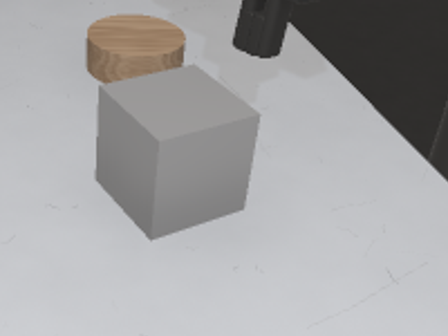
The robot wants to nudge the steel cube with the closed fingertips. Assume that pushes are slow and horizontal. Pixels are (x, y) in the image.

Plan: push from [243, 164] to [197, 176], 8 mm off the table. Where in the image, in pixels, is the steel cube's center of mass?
[173, 148]

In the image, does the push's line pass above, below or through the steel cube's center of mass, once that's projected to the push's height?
Through it

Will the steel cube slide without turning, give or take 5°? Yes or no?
Yes
